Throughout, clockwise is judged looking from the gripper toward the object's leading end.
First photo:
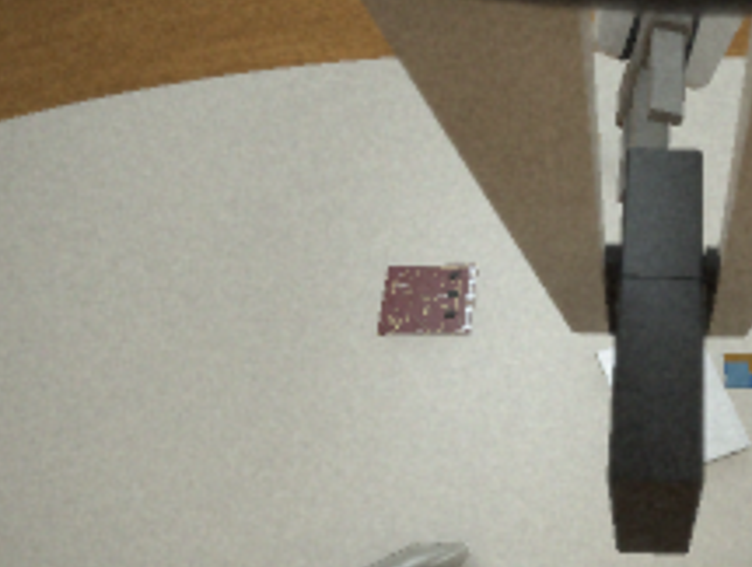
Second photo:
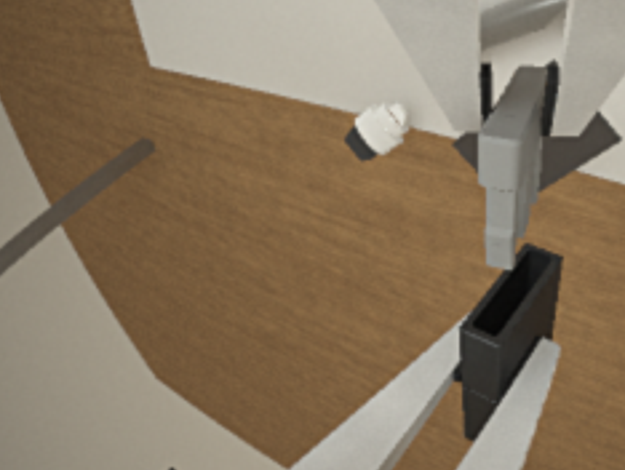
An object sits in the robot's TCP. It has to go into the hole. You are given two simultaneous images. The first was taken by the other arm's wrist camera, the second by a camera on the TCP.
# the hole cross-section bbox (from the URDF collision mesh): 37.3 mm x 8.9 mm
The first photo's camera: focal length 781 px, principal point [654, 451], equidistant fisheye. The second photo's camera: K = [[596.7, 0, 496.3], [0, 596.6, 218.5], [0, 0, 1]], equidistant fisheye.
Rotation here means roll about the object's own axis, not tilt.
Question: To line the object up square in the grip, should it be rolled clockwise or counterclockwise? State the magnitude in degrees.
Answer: Counterclockwise, 13°
